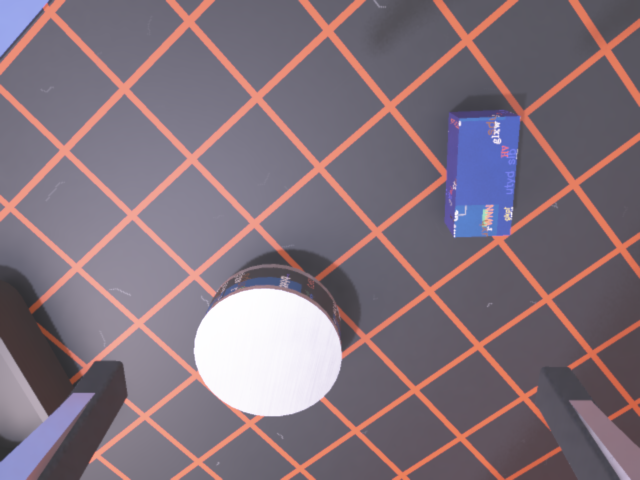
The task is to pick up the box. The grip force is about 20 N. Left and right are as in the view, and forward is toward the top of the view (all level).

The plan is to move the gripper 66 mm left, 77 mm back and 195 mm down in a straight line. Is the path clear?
No.
